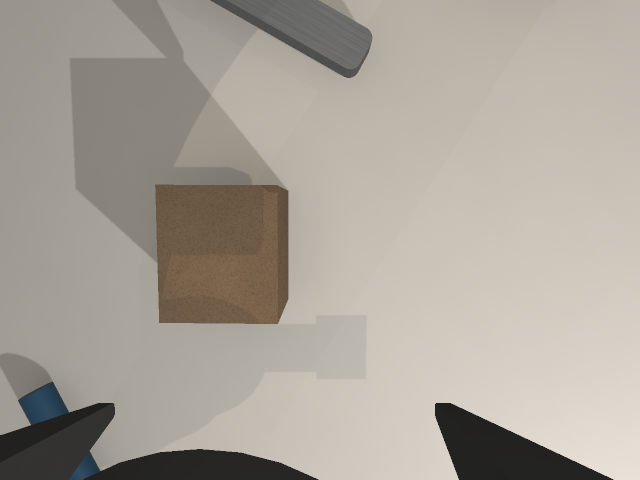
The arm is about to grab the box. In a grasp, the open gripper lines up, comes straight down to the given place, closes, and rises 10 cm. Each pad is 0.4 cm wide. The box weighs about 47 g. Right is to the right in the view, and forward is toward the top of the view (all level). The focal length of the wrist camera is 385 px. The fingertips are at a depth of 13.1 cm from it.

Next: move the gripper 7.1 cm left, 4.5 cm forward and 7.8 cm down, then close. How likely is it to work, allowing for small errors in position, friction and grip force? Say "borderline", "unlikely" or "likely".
unlikely

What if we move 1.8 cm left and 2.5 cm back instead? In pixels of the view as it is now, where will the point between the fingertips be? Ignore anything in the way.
(223, 478)

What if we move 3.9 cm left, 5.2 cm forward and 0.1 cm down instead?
(156, 256)

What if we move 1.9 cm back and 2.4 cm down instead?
(282, 422)
